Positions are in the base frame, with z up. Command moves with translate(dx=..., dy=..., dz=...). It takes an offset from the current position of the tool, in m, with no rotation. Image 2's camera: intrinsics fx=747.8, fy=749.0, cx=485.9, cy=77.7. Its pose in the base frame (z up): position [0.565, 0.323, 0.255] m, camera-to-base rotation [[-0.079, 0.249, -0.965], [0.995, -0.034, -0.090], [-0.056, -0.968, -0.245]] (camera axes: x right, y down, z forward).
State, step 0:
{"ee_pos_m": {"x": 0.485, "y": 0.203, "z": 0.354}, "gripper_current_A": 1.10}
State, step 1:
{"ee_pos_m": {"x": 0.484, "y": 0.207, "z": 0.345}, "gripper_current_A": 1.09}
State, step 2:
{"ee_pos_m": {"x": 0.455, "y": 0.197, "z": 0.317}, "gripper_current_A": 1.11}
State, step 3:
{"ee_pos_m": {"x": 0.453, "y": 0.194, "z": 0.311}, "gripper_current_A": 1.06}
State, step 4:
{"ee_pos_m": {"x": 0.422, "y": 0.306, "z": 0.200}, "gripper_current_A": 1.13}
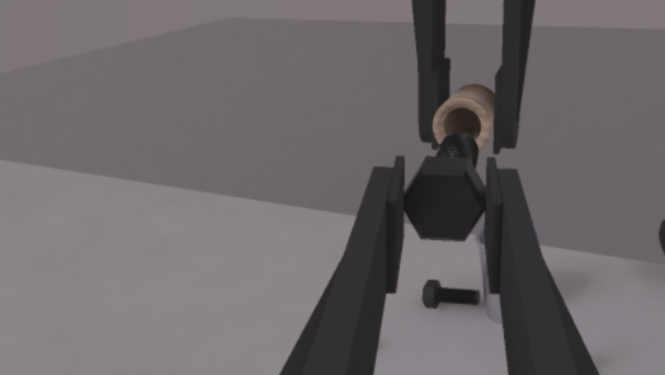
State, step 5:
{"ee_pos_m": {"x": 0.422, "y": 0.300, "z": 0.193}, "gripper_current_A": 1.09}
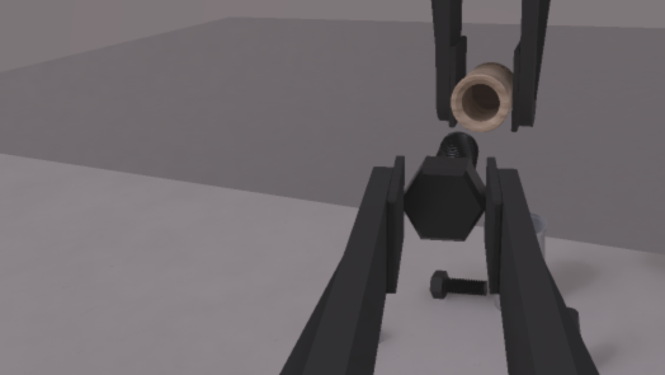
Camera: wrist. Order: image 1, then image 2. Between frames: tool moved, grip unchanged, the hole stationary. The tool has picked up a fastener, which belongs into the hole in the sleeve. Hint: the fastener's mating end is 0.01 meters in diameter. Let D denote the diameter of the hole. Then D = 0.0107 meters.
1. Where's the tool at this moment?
{"x": 0.422, "y": 0.300, "z": 0.193}

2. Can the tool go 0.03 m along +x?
translate(dx=0.030, dy=0.000, dz=0.000)
